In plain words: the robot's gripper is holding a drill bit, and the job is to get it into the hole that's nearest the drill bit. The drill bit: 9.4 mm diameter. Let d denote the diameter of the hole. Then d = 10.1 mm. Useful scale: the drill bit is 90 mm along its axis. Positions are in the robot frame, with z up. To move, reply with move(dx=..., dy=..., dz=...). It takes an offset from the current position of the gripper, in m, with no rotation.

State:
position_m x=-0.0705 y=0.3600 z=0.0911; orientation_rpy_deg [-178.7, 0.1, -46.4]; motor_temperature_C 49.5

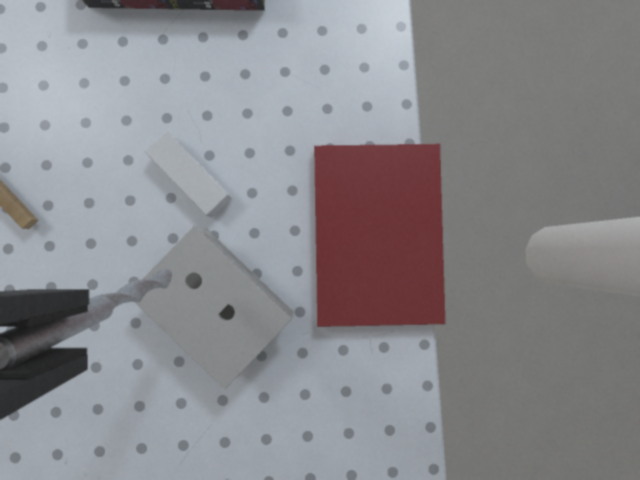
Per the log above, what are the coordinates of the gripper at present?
x=-0.0705 y=0.3600 z=0.0911
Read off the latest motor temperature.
49.5 C
